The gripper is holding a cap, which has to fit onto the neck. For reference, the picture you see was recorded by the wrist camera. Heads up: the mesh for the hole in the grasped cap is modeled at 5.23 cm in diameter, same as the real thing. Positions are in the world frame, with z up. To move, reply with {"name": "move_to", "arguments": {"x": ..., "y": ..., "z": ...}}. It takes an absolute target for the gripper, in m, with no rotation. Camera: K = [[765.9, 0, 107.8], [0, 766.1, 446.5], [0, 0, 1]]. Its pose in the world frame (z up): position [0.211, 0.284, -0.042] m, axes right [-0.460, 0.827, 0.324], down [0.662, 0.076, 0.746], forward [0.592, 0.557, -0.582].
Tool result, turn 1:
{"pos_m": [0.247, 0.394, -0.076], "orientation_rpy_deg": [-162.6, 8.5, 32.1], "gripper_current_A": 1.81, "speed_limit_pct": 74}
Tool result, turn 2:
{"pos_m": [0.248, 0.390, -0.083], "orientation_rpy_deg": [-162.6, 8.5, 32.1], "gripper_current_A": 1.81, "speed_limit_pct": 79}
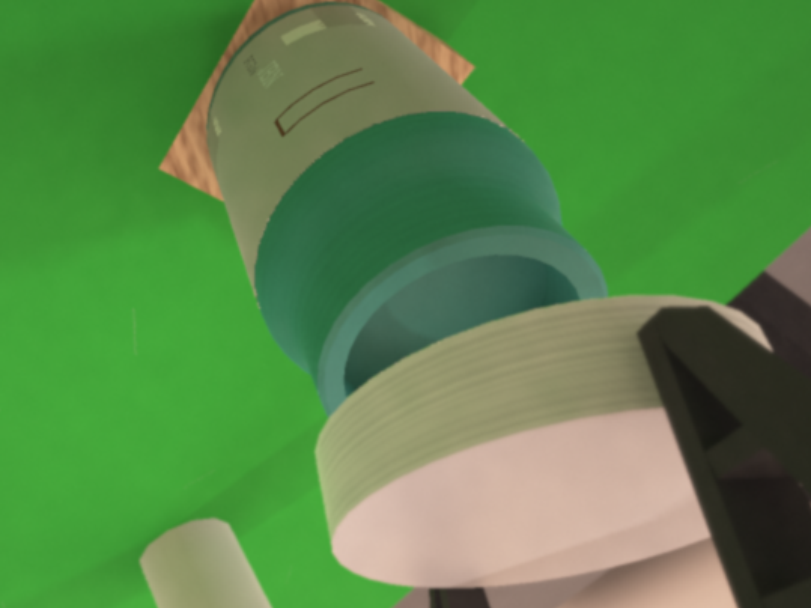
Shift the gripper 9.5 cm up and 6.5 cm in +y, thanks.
{"name": "move_to", "arguments": {"x": 0.248, "y": 0.455, "z": 0.012}}
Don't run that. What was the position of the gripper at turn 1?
[0.247, 0.394, -0.076]
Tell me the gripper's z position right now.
-0.083 m
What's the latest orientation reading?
[-162.6, 8.5, 32.1]
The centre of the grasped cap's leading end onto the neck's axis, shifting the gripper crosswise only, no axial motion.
{"name": "move_to", "arguments": {"x": 0.256, "y": 0.403, "z": -0.079}}
